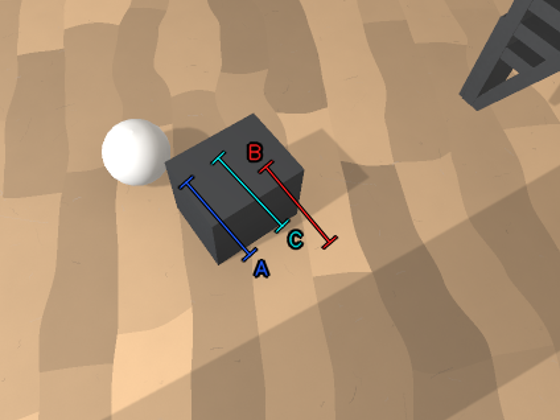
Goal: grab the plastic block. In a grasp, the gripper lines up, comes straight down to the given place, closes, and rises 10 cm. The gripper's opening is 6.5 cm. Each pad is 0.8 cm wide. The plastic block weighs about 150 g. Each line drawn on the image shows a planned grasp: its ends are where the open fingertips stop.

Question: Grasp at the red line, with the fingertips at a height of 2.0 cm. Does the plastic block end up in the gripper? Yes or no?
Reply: No
